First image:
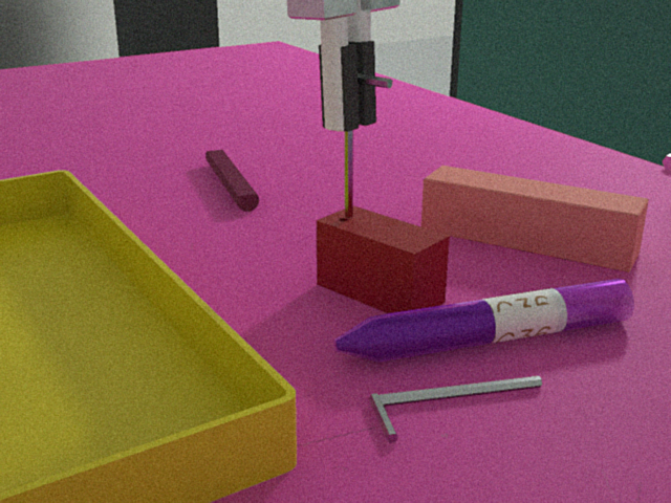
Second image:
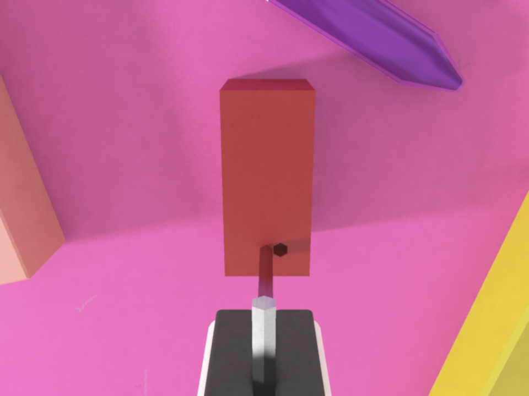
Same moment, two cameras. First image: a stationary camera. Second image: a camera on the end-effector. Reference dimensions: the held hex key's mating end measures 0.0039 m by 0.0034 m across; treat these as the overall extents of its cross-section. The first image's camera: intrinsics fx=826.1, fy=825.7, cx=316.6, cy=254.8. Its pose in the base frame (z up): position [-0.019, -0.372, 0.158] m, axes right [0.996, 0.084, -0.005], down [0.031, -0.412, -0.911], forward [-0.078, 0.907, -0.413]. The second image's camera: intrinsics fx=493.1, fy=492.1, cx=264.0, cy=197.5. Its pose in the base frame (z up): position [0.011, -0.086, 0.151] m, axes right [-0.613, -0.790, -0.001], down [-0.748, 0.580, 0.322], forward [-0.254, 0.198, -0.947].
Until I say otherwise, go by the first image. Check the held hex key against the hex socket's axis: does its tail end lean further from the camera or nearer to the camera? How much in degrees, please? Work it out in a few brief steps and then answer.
If it were straight, the held hex key would be seen about 68° from end-on
It's seen about 70° from end-on
Its tail end leans 70 - 68 = 2° further from the camera, so its tip points nearer to the camera
Final answer: Further, 2 degrees

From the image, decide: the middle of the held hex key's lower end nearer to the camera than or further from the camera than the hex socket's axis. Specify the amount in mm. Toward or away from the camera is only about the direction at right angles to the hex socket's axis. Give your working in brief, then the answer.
The first image: tip at (349, 216), hex socket at (343, 219)
The second image: tip at (266, 250), hex socket at (280, 250)
Let g be the gap along the axis, d the offset away from the first image's camera, and s the offset to the right in the first image
s ≈ 2.4 mm
In the first image it looks 1.3 mm out along the axis: 0.93 g + 0.37 d = 1.3
In the second image it looks -3.8 mm across the axis (right is positive): -0.81 d - 0.59 s = -3.8
Solving: g = 0.2 mm, d = 2.9 mm
Final answer: Further, 2.9 mm
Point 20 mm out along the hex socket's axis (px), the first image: (343, 173)
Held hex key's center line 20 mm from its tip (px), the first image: (349, 170)
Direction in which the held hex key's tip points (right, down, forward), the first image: [0.02, 0.92, 0.39]
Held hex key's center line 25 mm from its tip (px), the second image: (265, 301)
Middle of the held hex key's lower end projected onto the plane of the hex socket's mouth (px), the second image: (266, 250)
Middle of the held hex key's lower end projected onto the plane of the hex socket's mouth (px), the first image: (349, 216)
